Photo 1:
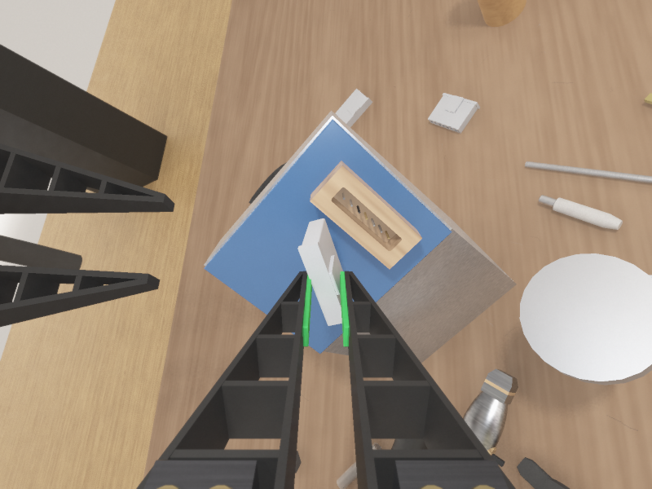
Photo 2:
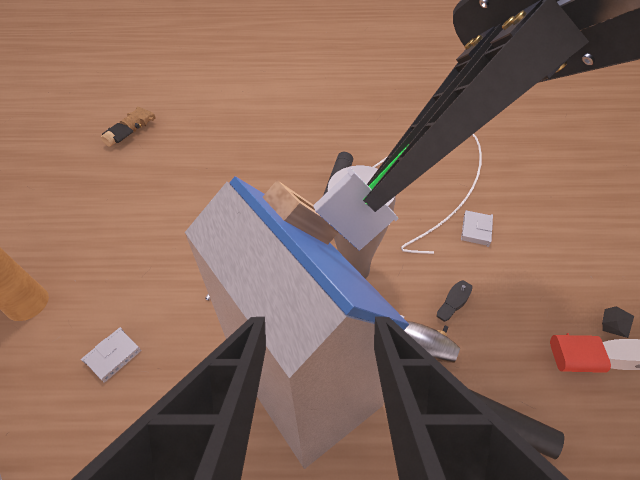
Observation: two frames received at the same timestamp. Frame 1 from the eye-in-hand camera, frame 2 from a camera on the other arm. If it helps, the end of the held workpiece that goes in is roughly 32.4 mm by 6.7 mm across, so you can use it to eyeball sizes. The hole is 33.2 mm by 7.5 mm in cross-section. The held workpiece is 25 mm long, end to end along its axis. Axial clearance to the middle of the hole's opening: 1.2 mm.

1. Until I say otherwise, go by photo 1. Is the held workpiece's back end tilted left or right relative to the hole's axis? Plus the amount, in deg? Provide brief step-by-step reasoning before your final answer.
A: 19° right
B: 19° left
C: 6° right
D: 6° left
Leading end at [329, 254]
20 mm back along its center line: [324, 280]
If it were straight, that would be at [329, 276]
The difference has a component of 5.8 px left
At about 2.72 px/mm, that's 5.8 / 2.72 = 2.1 mm
Its back end leans asin(2.1 / 20) = 6° that way, so its leading end points right
Answer: D

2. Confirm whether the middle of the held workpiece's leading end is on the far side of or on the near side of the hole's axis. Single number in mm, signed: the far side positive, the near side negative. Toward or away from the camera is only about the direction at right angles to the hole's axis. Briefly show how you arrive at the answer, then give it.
Photo 1: leading end at [329, 254], hole at [367, 220]
Photo 2: leading end at [336, 228], hole at [311, 206]
Let g be the gap along the axis, d the offset away from photo 1's camera, and s the offset to the right in photo 1
s ≈ -17.4 mm
In photo 1 it looks 8.8 mm out along the axis: 0.33 g + 0.93 d + 0.15 s = 8.8
In photo 2 it looks 0.0 mm out along the axis: 1.0 g + 0.03 d + 0.09 s = 0.0
Solving: g = 1.2 mm, d = 11.8 mm
Answer: 11.8

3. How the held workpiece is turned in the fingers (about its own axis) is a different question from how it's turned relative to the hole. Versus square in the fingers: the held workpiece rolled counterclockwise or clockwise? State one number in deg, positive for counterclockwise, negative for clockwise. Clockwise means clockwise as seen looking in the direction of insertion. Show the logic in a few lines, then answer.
Across its leading end, its midline runs from [321, 256] to [336, 252]
Square in the fingers, that would run from [320, 254] to [337, 254]
So it's rolled about 18° counterclockwise
Answer: 18

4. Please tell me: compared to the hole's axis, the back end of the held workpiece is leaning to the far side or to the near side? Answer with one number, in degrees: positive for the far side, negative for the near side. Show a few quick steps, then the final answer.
Leading end at [329, 254]
20 mm back along its center line: [324, 280]
If it were straight, that would be at [329, 276]
The difference has a component of 3.2 px to the far side
At about 2.45 px/mm, that's 3.2 / 2.45 = 1.3 mm
Its back end leans asin(1.3 / 20) = 4° that way, so its leading end points to the near side
Answer: 4

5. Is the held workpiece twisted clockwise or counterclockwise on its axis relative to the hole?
Clockwise

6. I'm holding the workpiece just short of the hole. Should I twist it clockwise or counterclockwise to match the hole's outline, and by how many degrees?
Counterclockwise, 30 degrees.
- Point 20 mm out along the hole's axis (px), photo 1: [372, 238]
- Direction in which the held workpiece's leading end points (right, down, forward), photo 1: [0.09, -0.45, 0.89]
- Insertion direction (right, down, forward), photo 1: [0.00, -0.38, 0.93]
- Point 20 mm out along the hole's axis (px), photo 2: [337, 176]
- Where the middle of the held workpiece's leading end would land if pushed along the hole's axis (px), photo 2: [334, 230]
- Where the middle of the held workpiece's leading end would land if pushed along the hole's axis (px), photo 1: [329, 253]

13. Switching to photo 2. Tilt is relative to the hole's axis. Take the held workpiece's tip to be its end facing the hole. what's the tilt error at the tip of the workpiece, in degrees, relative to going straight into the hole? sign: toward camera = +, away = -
-5°
